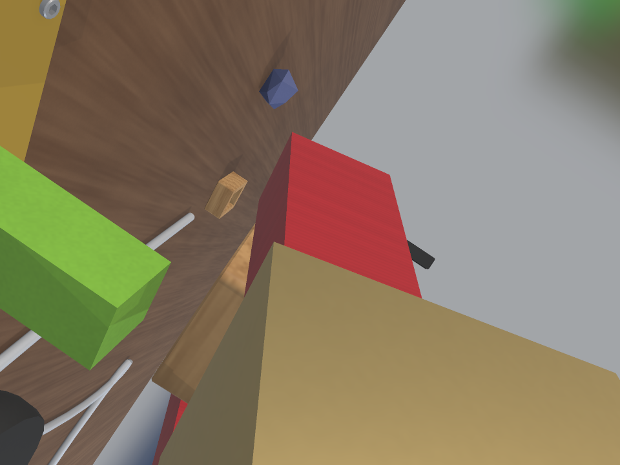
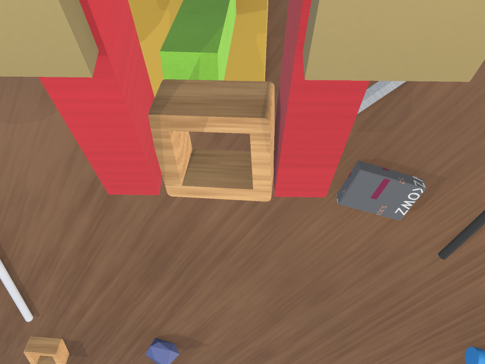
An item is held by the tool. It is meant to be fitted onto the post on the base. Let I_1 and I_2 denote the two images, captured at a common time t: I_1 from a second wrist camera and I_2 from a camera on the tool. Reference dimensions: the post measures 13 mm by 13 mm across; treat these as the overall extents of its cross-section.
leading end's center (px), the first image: (217, 279)
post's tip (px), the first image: (131, 314)
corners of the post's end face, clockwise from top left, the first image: (117, 308), (171, 262), (143, 320), (89, 370)
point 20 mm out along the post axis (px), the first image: (248, 394)
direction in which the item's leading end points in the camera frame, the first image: [-0.83, -0.56, -0.08]
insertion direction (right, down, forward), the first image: [-0.83, -0.56, 0.04]
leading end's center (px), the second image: (221, 124)
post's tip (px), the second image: (190, 78)
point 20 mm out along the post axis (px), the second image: (175, 127)
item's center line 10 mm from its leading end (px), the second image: (214, 154)
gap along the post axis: 7.0 mm
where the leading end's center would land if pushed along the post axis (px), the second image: (224, 108)
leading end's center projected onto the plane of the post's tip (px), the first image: (178, 252)
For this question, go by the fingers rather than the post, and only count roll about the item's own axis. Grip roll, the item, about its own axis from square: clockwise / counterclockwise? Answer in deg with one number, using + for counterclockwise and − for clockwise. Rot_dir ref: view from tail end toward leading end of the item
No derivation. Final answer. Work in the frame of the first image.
4
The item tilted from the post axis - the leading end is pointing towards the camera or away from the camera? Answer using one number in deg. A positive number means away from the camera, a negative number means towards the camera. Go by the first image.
-7
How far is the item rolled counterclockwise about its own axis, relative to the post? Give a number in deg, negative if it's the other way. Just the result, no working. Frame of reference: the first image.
3
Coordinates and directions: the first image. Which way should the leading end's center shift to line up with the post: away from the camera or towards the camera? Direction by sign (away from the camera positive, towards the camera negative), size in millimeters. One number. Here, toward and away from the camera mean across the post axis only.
-0.3
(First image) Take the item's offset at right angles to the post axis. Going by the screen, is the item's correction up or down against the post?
The correction is down on the screen.
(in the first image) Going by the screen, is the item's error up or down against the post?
The error is up on the screen.
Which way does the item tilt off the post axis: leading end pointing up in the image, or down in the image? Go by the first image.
down
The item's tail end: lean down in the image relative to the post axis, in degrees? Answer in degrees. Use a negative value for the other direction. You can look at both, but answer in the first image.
-2
